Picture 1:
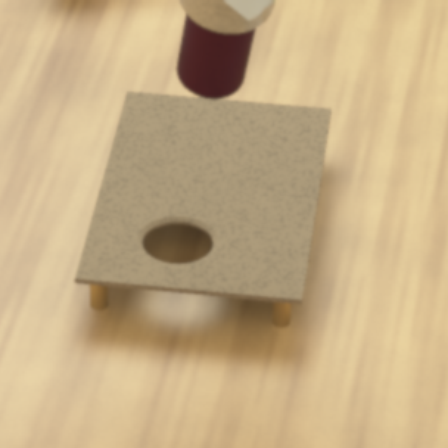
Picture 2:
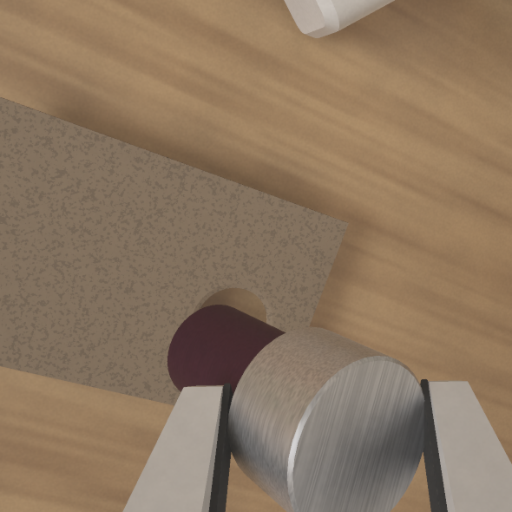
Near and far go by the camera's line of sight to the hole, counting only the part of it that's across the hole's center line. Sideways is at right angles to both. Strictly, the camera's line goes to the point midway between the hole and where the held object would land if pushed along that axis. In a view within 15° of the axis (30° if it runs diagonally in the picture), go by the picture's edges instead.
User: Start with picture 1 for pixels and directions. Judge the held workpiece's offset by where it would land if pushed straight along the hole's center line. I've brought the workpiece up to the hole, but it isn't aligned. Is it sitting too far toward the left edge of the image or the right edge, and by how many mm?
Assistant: The right edge, 7.5 mm
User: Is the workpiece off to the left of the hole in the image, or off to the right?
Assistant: It's off to the right.
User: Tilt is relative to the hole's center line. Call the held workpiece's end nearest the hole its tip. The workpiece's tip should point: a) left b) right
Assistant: b
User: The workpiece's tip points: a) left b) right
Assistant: a
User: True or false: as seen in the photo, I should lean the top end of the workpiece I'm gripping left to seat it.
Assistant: True
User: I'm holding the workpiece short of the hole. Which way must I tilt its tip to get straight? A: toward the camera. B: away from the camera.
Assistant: A
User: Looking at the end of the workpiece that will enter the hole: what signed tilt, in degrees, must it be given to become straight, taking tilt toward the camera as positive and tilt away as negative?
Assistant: 18°
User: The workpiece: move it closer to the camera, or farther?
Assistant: Closer
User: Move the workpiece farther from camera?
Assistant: No
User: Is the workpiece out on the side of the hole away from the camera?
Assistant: Yes
